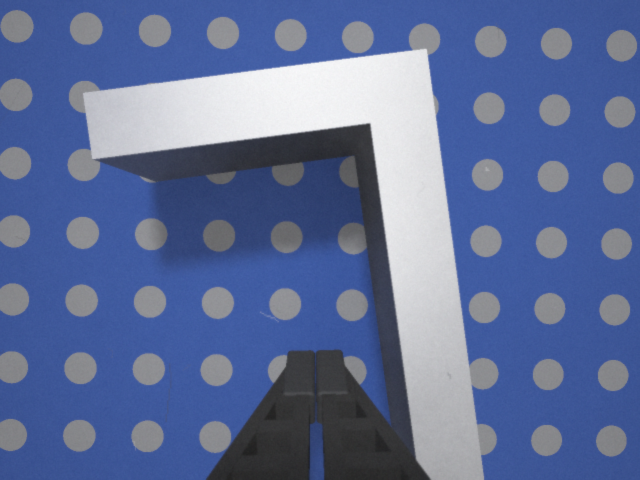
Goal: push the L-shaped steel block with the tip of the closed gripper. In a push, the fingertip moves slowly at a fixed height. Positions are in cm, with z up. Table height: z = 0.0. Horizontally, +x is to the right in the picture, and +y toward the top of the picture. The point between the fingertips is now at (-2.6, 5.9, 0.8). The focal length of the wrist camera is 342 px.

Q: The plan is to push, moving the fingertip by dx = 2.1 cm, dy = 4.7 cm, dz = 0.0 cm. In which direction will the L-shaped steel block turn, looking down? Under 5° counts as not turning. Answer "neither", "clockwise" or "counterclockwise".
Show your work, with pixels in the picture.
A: The push goes from (315, 362) to (385, 201).
In the picture, it goes mostly up.
The center of mass is at (343, 216).
The push's line passes right of the center of mass.
Pushing up, right of the center of mass, turns it counterclockwise.
Answer: counterclockwise

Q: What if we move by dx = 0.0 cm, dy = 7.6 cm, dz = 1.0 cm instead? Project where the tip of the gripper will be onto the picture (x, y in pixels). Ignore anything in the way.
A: (315, 87)

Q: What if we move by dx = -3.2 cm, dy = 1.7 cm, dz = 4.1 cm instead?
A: (132, 353)

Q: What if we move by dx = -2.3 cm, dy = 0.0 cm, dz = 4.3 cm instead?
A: (174, 459)
